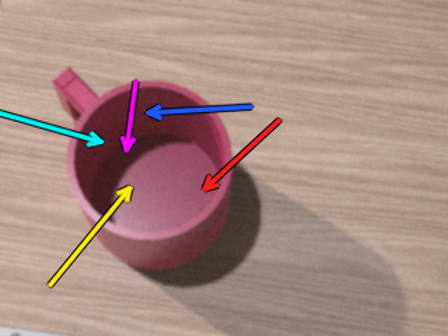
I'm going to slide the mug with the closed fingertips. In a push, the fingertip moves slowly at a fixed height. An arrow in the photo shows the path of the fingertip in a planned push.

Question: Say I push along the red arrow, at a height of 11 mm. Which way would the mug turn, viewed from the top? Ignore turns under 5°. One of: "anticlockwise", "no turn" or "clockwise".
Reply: clockwise
